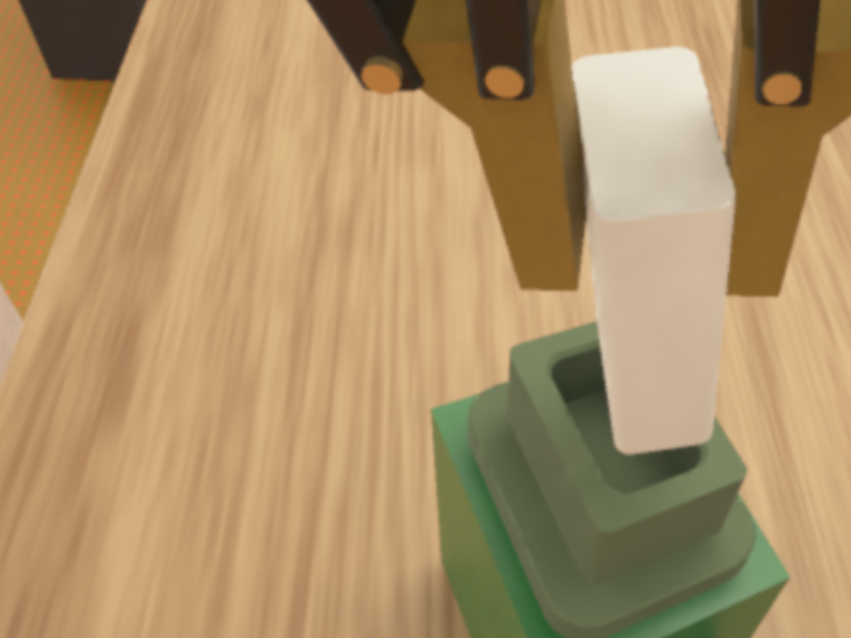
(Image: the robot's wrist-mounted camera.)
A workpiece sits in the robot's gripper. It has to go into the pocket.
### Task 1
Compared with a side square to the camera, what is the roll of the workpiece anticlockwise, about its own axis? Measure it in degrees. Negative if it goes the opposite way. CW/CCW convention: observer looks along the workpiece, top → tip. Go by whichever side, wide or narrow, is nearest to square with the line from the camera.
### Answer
8
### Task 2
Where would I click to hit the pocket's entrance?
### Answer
[625, 409]
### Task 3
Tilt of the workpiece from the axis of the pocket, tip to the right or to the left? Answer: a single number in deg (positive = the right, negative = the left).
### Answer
8
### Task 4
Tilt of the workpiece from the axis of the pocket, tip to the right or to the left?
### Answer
right
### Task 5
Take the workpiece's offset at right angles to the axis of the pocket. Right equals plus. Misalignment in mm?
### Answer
4.1 mm
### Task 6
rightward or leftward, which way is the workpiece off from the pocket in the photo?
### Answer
rightward
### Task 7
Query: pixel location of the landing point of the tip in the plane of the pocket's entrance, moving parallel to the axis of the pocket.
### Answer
[639, 426]
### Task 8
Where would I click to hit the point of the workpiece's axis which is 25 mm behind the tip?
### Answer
[651, 305]
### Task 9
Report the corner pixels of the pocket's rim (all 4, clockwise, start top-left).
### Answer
[544, 360], [633, 333], [710, 460], [616, 497]
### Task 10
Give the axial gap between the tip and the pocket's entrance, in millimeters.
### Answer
19.7 mm
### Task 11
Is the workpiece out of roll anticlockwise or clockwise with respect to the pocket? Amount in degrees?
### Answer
clockwise, 18°
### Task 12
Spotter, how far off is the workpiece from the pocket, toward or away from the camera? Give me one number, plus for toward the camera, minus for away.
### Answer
+3.7 mm
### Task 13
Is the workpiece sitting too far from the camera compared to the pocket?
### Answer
No
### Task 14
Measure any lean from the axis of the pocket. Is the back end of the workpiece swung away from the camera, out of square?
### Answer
No
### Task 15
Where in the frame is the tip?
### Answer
[652, 375]
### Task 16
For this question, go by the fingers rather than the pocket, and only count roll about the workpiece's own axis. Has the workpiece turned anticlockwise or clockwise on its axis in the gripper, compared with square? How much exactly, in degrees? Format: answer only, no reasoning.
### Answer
anticlockwise, 11°
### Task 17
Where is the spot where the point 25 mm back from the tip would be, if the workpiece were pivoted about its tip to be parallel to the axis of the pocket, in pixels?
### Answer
[672, 298]
